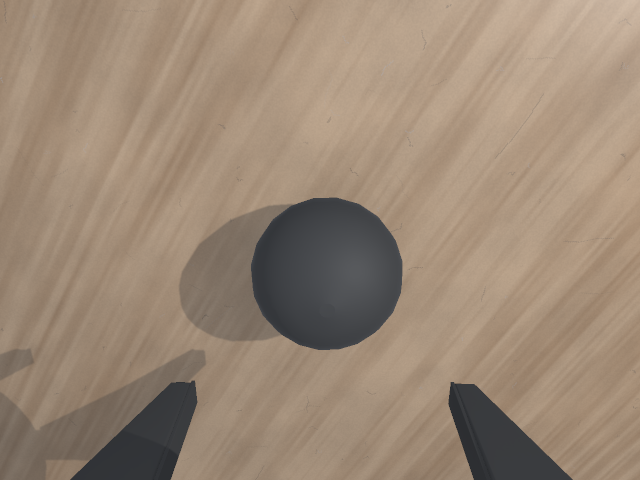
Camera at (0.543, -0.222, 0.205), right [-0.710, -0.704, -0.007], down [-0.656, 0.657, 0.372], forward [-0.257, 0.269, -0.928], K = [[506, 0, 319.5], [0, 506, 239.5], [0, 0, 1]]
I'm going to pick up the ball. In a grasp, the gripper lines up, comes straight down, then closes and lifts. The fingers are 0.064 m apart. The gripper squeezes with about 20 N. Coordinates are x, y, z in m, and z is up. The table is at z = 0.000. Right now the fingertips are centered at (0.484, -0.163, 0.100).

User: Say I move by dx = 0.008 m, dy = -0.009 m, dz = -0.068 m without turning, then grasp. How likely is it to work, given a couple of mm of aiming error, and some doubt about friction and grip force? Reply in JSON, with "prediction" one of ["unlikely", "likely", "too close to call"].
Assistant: {"prediction": "likely"}

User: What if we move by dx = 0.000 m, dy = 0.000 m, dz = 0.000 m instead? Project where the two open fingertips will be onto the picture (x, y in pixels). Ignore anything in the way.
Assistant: (197, 390) and (450, 391)

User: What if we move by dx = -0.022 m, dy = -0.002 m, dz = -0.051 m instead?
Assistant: (282, 329) and (461, 330)
